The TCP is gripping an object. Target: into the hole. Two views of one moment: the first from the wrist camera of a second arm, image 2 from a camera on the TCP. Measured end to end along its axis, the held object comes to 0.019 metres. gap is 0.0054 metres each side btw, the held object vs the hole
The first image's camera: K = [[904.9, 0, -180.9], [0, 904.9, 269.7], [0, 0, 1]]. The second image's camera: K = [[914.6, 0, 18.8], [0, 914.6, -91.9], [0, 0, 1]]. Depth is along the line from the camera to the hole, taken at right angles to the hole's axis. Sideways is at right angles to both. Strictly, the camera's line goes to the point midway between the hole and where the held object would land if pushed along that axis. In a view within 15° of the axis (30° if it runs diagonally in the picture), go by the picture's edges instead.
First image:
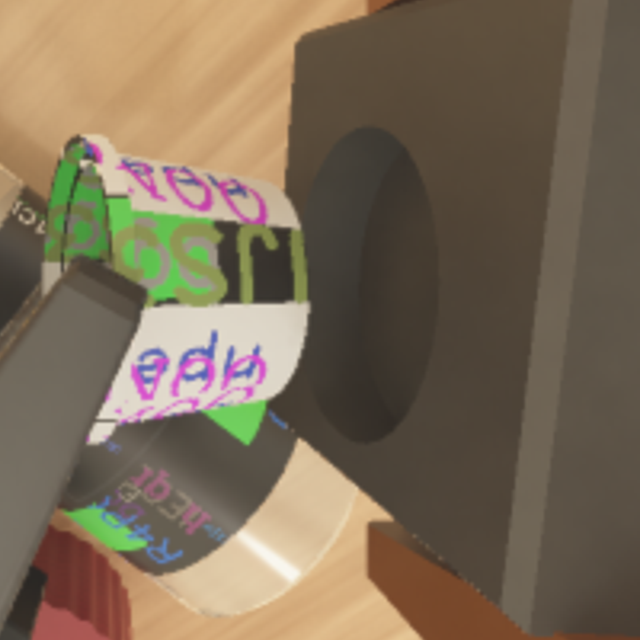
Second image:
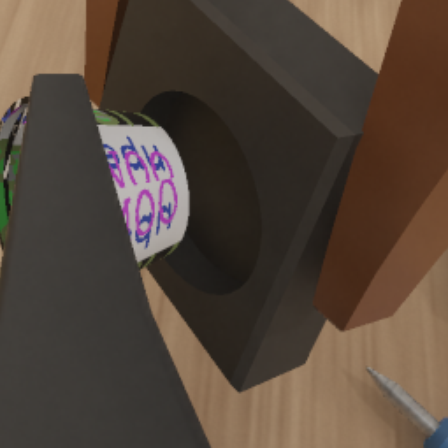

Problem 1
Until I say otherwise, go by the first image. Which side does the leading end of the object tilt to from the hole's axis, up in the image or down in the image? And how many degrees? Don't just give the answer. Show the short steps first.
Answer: Leading end at (255, 289)
10 mm back along its center line: (155, 288)
If it were straight, that would be at (153, 287)
The difference has a component of 1.3 px down in the image
At about 9.71 px/mm, that's 1.3 / 9.71 = 0.1 mm
Its rear end leans asin(0.1 / 10) = 1° that way, so its leading end points up in the image
Answer: up, 1°

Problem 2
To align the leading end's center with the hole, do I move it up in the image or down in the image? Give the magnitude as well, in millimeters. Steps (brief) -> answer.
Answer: Leading end at (255, 289), hole at (354, 284)
Gap along the axis ≈ 11.5 mm
Pushed straight in, it lands at (376, 292)
Its miss has a component of 7.4 px down in the image
Scale that way ≈ 9.72 px/mm
Offset = 7.4 / 9.72 = 0.8 mm
Answer: up, 0.8 mm

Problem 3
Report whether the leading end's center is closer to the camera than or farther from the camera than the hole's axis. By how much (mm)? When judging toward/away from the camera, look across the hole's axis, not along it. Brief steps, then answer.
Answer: The first image: leading end at (255, 289), hole at (354, 284)
The second image: leading end at (141, 184), hole at (190, 190)
Let g be the gap along the axis, d the offset away from the first image's camera, and s the offset downward in the first image
s ≈ 0.8 mm
In the first image it looks 8.7 mm out along the axis: 0.92 g + 0.39 d = 8.7
In the second image it looks -2.9 mm across the axis (down is positive): 0.71 d + 0.7 s = -2.9
Solving: g = 11.5 mm, d = -4.9 mm
Answer: closer, 4.9 mm

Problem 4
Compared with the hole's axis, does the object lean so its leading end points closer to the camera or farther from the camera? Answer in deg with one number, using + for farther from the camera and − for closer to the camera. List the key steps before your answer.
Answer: If it were straight, the object would be seen about 72° from end-on
It's seen about 67° from end-on
Its rear end leans 72 - 67 = 5° closer to the camera, so its leading end points farther from the camera
Answer: 5
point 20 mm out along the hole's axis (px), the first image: (157, 280)
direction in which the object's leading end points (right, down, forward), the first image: [1.00, 0.01, -0.05]
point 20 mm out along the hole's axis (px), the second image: (89, 219)
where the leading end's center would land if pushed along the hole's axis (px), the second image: (197, 168)
